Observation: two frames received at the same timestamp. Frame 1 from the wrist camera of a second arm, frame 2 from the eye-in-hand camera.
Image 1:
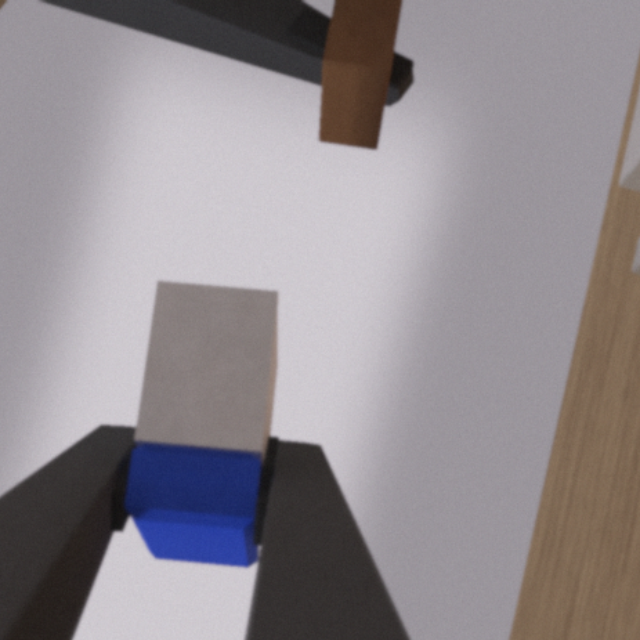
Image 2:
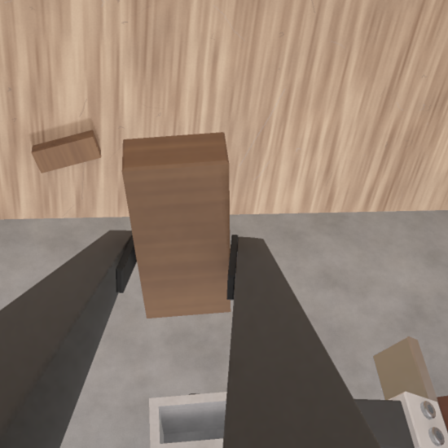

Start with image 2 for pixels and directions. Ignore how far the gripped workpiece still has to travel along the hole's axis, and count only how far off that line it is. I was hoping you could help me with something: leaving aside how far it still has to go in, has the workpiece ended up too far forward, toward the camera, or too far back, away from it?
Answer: back
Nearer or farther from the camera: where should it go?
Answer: nearer
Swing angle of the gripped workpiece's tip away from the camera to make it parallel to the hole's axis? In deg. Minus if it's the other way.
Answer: 4.6
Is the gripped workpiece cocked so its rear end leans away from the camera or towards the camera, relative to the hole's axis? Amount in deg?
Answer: away, 4.6 degrees
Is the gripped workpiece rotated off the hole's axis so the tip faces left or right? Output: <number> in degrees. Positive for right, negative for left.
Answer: 0.5
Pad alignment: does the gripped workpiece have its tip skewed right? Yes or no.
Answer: yes
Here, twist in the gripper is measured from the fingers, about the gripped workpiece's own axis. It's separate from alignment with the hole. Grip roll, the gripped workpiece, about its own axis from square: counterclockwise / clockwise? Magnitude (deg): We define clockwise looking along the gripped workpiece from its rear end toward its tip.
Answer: counterclockwise, 8.8 degrees
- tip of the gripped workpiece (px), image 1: (351, 110)
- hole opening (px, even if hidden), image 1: (222, 326)
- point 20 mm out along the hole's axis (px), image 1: (241, 165)
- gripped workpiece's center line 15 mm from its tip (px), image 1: (370, 6)
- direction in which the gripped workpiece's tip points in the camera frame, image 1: [-0.18, 0.93, -0.33]
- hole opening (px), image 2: (197, 421)
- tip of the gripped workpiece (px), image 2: (187, 300)
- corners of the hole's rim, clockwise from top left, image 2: (158, 406), (234, 400), (238, 437), (159, 443)
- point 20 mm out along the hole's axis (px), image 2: (194, 379)
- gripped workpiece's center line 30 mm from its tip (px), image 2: (177, 184)
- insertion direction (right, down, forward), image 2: [0.02, 0.66, 0.75]
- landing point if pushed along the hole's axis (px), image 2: (192, 369)
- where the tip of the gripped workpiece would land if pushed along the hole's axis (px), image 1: (332, 337)
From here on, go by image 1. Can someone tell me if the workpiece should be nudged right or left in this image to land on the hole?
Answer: It should be nudged left.
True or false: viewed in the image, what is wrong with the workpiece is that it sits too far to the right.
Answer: True
